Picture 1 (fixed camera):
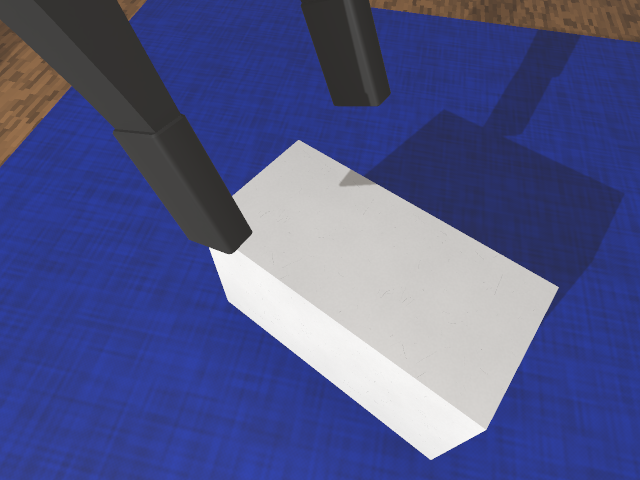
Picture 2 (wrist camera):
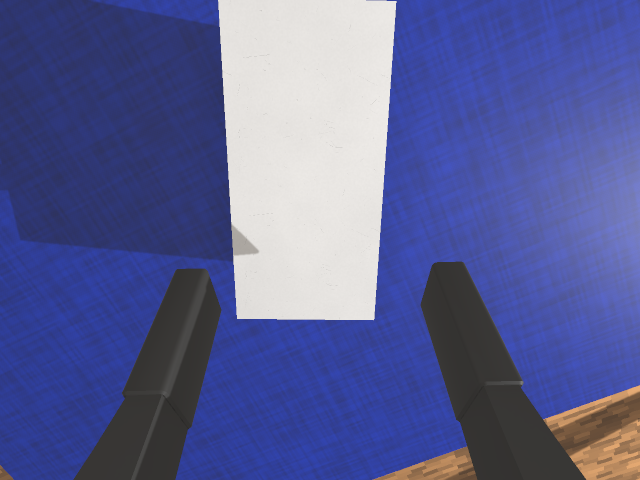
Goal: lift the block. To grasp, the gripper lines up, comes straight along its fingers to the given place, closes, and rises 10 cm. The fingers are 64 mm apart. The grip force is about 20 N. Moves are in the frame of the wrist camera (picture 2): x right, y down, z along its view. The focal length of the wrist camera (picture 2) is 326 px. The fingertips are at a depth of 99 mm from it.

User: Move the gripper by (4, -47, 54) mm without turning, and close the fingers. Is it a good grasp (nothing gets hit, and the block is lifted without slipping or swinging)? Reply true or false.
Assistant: false
